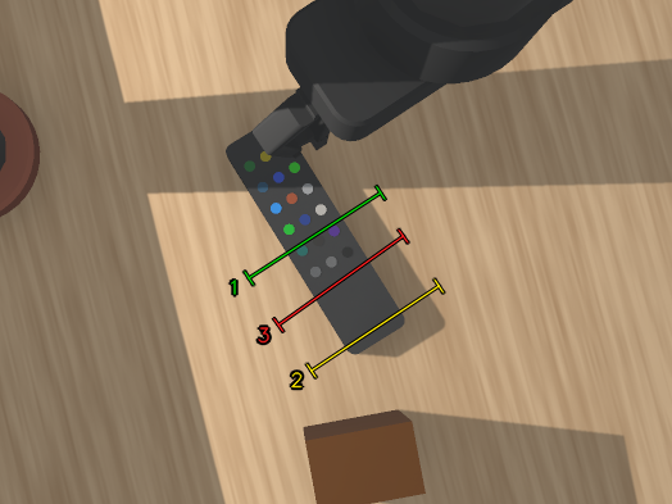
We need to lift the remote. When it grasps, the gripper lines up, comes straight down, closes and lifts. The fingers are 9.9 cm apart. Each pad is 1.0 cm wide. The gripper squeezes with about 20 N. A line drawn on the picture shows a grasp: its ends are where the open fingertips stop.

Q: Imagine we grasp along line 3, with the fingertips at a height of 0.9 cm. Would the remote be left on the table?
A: No
